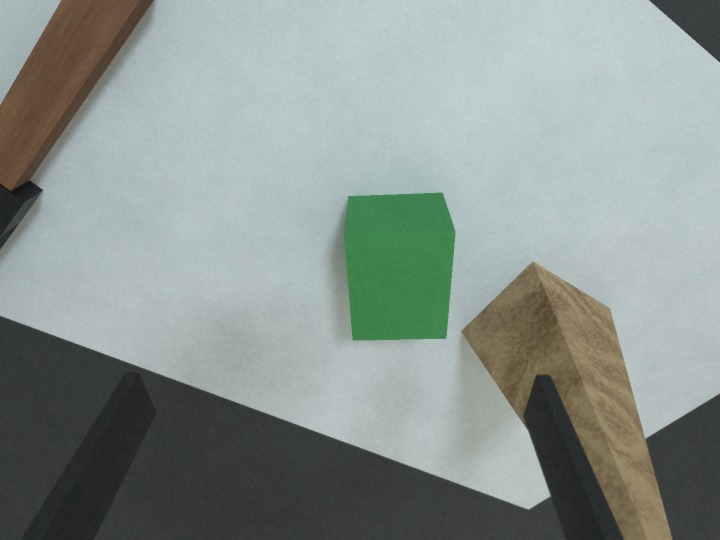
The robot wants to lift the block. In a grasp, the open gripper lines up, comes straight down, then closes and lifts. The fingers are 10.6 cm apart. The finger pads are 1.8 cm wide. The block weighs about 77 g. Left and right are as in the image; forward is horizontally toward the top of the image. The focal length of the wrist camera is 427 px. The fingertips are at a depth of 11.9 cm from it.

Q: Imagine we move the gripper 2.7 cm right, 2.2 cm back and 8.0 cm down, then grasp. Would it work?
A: Yes.
